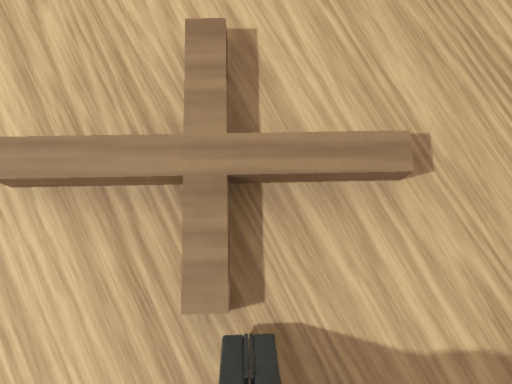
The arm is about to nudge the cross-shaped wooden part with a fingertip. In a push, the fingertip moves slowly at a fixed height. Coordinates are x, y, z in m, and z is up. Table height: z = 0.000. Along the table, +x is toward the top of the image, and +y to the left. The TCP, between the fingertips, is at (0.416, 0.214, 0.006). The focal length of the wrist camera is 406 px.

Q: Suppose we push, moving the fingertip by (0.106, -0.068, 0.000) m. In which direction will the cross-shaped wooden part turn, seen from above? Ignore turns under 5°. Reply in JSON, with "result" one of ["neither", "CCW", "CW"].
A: {"result": "CCW"}
